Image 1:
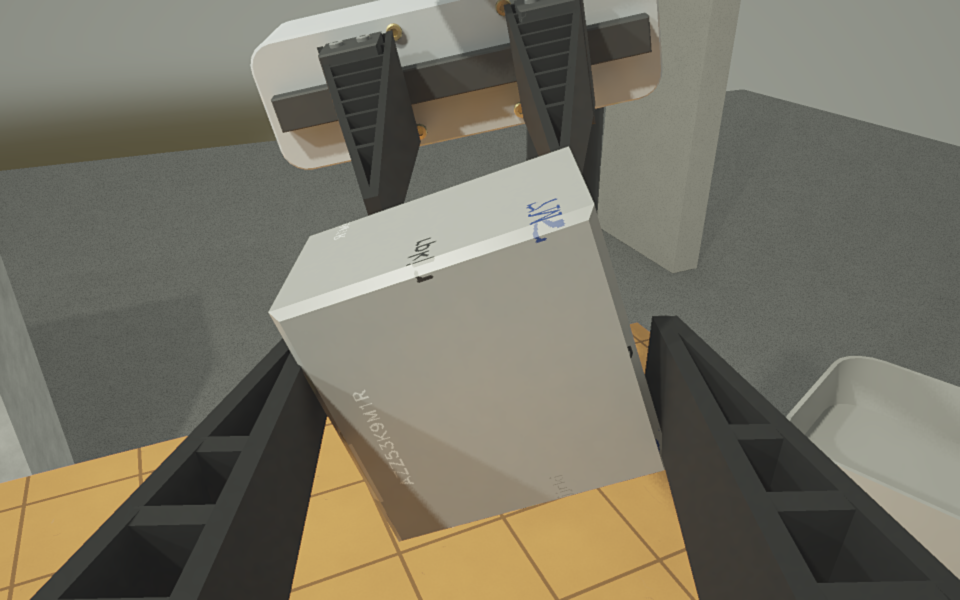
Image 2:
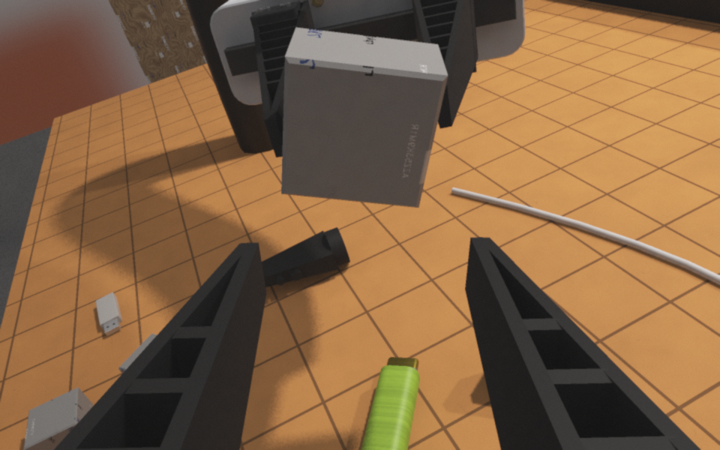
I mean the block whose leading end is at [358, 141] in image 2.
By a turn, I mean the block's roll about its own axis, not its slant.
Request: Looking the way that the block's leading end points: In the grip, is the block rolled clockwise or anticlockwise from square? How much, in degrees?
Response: anticlockwise, 18°
